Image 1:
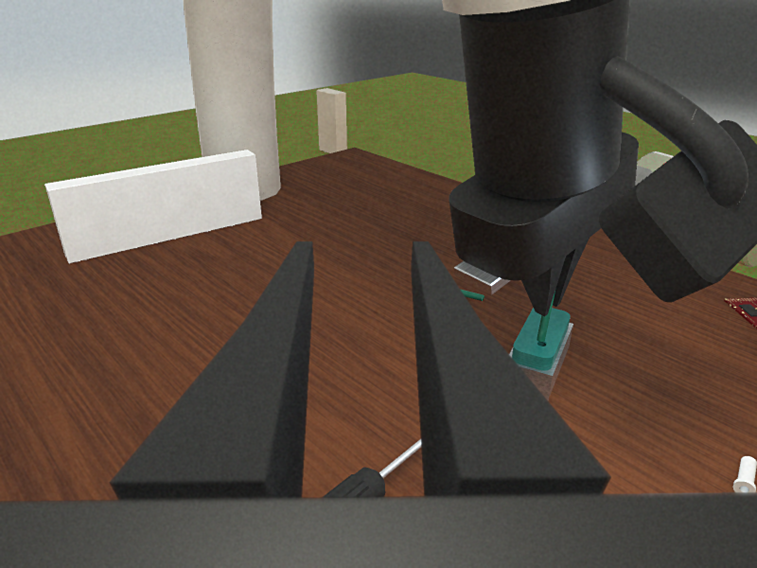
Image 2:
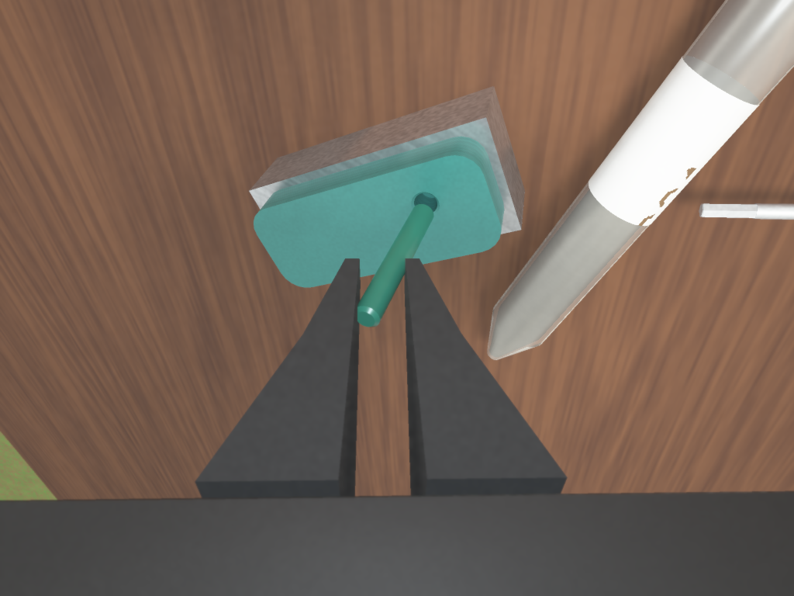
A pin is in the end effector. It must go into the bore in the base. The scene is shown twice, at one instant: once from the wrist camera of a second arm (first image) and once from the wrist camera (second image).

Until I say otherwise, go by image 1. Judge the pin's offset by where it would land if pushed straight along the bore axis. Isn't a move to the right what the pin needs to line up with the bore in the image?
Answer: Yes
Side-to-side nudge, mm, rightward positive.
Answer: 0.8 mm
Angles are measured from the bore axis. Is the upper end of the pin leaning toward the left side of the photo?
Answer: No
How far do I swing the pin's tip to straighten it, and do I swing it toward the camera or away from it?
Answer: 6°, away from the camera
